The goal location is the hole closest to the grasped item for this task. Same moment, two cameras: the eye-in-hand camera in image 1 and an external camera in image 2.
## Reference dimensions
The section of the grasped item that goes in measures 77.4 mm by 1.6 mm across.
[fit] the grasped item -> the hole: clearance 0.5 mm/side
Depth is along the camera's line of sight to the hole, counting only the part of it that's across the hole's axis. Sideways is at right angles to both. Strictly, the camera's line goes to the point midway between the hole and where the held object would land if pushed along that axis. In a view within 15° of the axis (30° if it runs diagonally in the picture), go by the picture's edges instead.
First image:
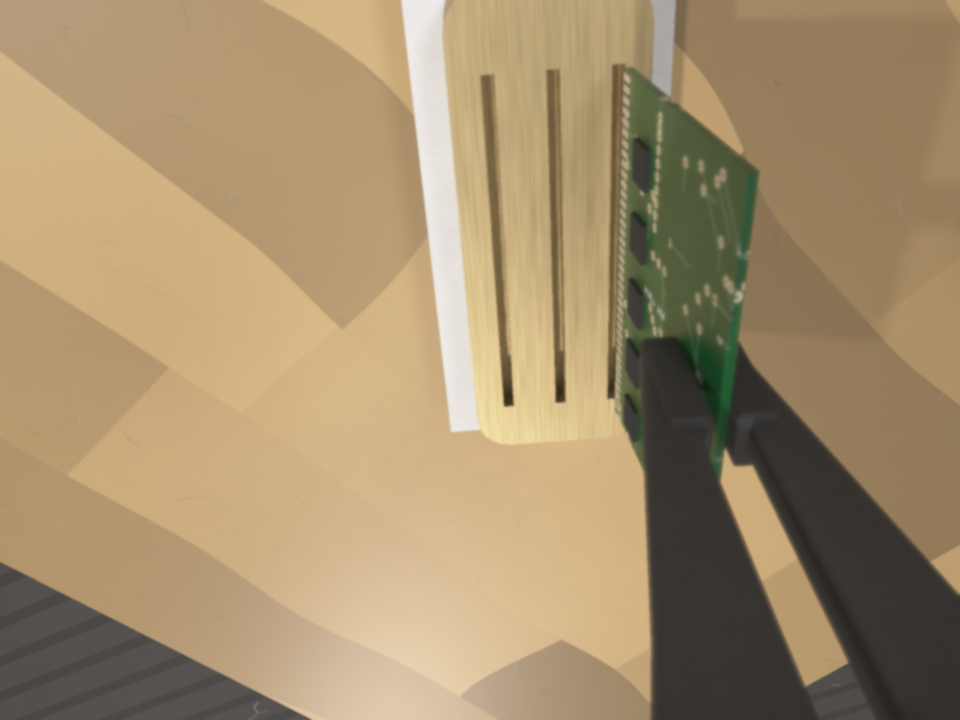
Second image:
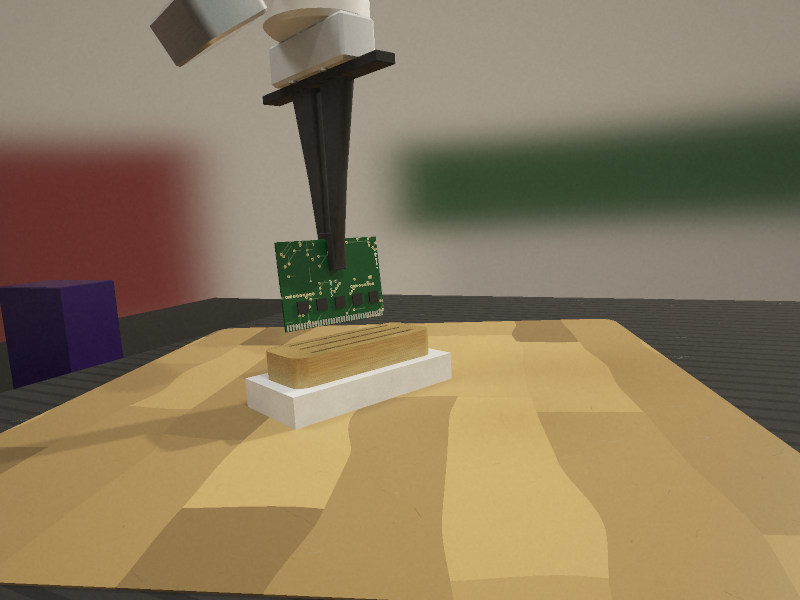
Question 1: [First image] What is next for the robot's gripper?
Tilt the grasped item's tail end 5° left and 3° towards the camera, pivoting on its leading end. Move the grasped item 0.07 cm left and 0.18 cm away from the camera. Then guide it straight in.
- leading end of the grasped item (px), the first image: x=622, y=259
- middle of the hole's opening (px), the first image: x=615, y=251
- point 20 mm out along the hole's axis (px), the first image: x=632, y=295
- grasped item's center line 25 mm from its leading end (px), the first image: x=661, y=320
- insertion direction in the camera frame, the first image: [-0.03, -0.54, 0.84]
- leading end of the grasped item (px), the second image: x=338, y=323
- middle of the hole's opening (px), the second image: x=341, y=335
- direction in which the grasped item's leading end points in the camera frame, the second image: [0.11, 0.99, 0.05]
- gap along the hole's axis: 0.82 cm
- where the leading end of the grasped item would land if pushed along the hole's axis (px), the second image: x=338, y=335
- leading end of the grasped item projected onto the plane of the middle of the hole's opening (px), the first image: x=615, y=243
